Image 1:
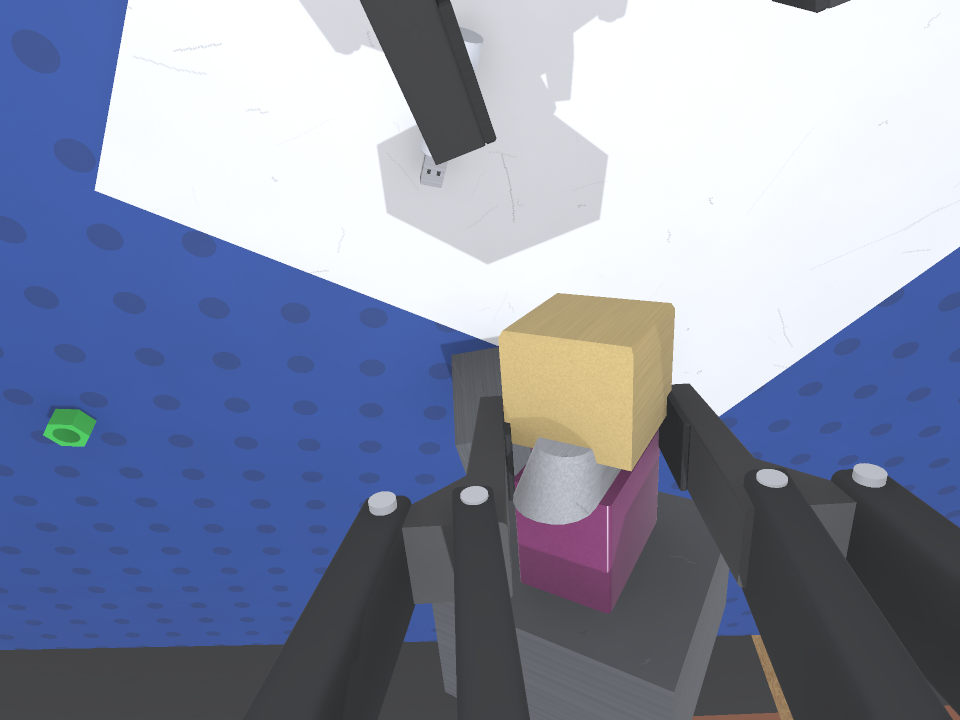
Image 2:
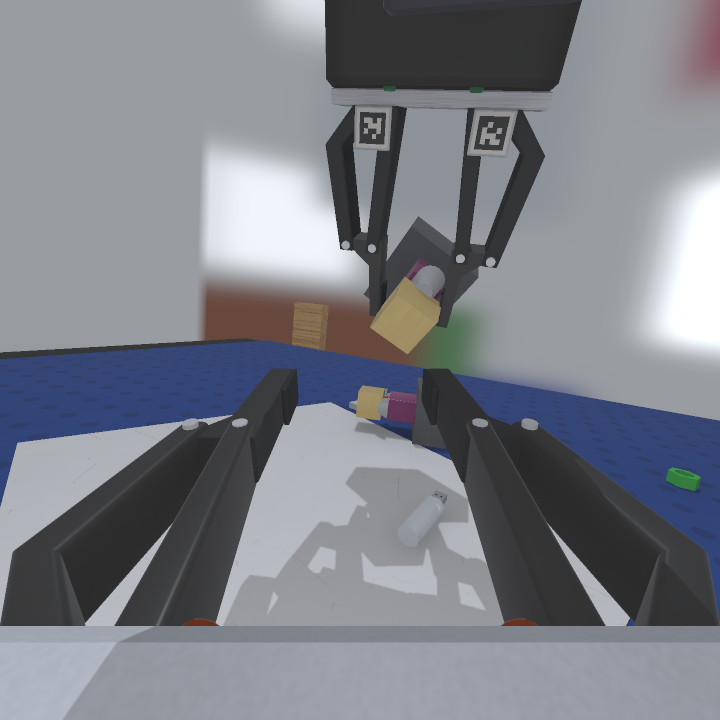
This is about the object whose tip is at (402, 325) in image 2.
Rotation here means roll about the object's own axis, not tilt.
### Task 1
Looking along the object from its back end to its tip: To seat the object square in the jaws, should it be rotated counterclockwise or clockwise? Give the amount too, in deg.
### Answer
Clockwise, 30°
